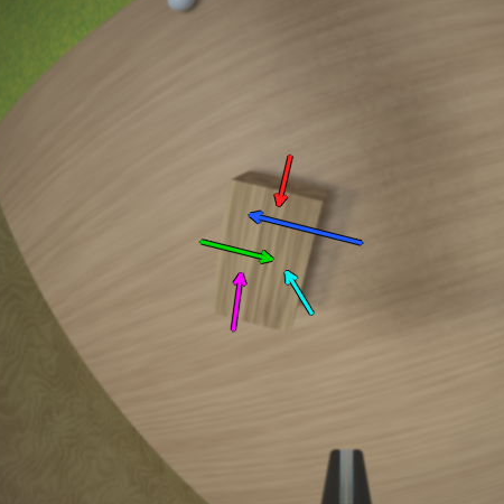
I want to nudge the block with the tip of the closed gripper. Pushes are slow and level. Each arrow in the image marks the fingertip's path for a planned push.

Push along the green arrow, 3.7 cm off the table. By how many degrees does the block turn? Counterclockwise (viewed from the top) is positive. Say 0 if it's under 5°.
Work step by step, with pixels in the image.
The push goes from (201, 241) to (271, 259).
In the image, it goes mostly right.
The center of mass is at (268, 250). Projected to the push's height, it's at (264, 256).
The push's line passes through the center of mass.
Pushing right, through the center of mass, slides it with almost no turn.
Answer: 0
